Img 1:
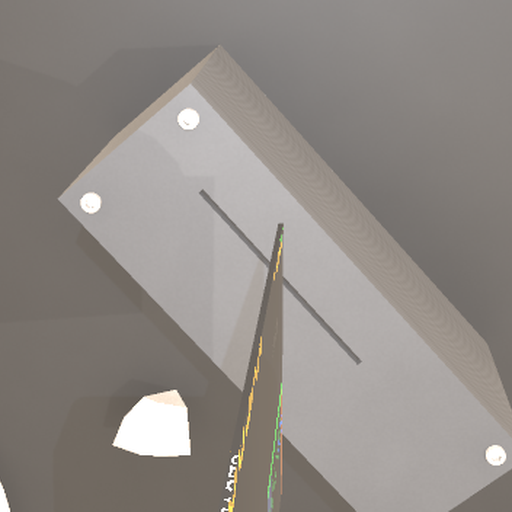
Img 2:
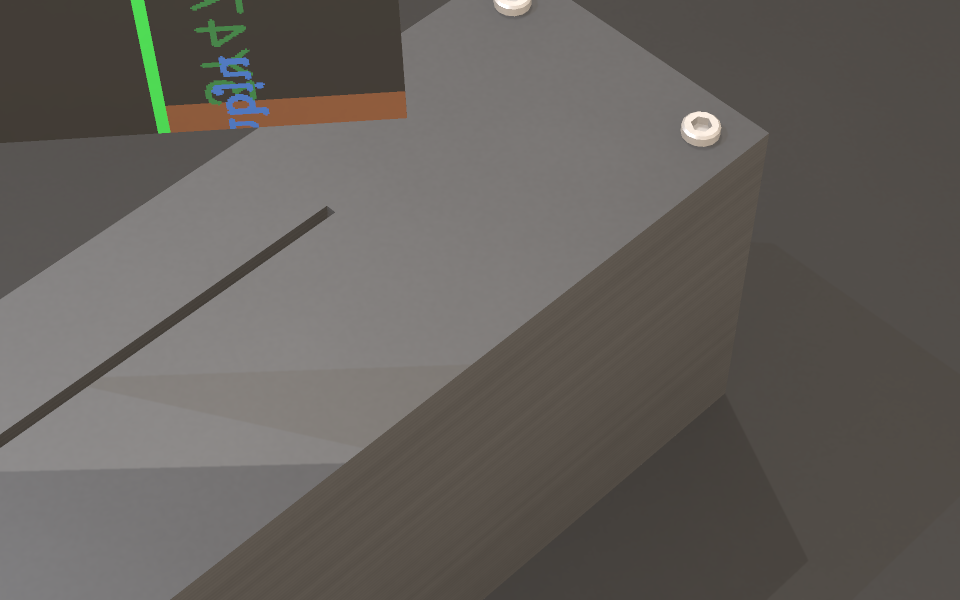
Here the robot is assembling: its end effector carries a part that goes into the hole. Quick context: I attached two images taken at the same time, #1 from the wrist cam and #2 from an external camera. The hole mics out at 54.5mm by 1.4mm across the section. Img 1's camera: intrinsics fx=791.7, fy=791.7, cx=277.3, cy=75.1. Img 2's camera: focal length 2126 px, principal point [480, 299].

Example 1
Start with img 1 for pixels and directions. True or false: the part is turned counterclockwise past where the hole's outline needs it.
False
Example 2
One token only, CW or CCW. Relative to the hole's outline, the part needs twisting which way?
CCW
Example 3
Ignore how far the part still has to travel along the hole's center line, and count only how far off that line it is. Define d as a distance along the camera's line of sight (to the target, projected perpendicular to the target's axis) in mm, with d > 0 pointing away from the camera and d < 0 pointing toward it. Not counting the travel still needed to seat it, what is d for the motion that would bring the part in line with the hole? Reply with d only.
-1.3
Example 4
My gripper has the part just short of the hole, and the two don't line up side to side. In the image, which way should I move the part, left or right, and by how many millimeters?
Left, 1.5 mm
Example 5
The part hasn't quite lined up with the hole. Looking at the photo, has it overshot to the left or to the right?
It has overshot to the right.
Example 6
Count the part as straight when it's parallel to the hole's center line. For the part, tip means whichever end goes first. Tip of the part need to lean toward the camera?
Yes
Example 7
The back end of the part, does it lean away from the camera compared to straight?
No
